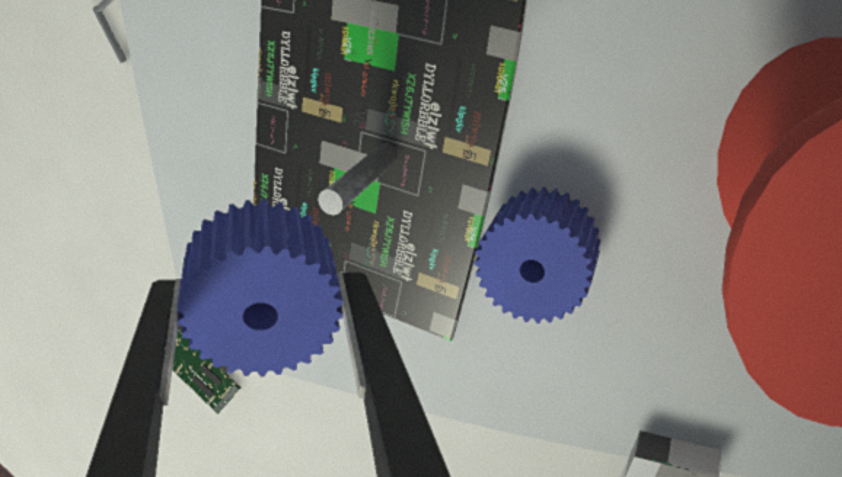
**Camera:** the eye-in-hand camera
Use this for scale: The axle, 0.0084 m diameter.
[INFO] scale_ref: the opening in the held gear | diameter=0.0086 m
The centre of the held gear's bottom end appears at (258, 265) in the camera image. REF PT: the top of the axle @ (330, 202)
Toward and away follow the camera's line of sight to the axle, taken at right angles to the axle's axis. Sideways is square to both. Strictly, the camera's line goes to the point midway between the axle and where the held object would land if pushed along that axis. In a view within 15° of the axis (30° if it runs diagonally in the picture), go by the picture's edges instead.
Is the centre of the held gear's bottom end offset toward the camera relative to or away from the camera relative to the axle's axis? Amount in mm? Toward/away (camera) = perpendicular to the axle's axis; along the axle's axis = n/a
away, 3 mm
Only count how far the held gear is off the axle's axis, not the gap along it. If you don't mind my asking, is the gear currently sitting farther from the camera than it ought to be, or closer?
farther
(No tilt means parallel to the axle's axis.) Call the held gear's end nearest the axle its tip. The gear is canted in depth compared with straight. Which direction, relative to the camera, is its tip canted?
Away from the camera
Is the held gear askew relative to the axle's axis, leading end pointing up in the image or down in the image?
up
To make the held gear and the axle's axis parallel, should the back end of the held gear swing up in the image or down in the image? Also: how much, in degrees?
up, 26°
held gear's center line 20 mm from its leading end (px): (260, 310)
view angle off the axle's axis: 38°
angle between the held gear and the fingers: 0°
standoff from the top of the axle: 37 mm
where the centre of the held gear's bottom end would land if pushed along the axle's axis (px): (324, 209)
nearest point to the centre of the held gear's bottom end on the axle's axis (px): (264, 258)
